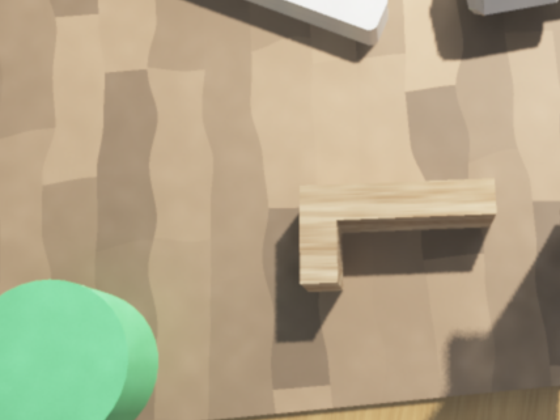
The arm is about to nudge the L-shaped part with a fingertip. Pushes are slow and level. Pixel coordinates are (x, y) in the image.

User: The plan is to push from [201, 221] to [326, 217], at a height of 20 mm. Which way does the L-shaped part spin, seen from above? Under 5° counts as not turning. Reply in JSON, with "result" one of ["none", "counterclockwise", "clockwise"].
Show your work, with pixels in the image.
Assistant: In the image, it goes mostly right.
The center of mass is at [380, 219]. Projected to the push's height, it's at [379, 215].
The push's line passes through the center of mass.
Pushing right, through the center of mass, slides it with almost no turn.
Answer: {"result": "none"}
